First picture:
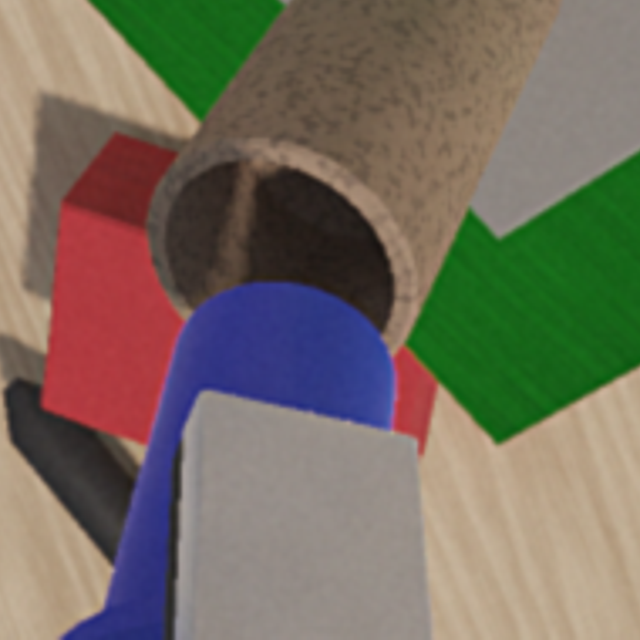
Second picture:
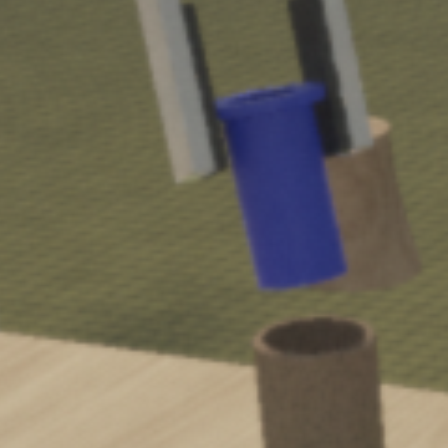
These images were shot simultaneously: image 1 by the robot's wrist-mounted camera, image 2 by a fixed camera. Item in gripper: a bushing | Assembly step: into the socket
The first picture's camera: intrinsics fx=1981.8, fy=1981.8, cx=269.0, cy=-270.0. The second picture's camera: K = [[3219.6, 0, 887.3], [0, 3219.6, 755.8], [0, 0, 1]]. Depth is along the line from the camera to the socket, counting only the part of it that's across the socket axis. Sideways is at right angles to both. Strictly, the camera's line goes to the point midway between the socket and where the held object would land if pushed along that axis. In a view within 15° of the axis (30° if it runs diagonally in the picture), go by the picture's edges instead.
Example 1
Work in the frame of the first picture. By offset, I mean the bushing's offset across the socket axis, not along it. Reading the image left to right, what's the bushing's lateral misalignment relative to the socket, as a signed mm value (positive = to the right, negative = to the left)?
+4 mm

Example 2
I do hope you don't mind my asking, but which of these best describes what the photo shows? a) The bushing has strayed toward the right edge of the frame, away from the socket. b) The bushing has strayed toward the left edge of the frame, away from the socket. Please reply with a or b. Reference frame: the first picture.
a

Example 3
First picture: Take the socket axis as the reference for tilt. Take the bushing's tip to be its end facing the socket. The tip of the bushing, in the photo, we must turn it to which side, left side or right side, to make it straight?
right

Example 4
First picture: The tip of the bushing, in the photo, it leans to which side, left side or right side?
left
